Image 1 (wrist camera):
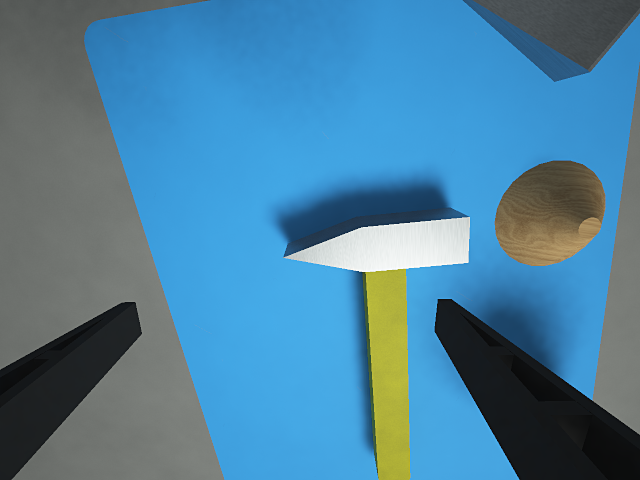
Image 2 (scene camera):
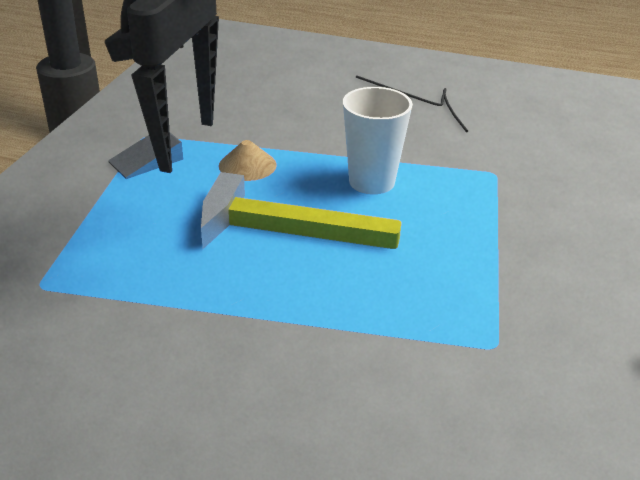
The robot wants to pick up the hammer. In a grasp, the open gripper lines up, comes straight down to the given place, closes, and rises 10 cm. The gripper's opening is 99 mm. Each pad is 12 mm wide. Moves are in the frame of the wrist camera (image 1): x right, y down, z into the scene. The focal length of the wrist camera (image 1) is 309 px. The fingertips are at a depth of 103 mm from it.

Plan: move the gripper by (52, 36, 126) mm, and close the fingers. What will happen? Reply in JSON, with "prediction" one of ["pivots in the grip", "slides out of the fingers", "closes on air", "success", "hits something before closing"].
{"prediction": "pivots in the grip"}
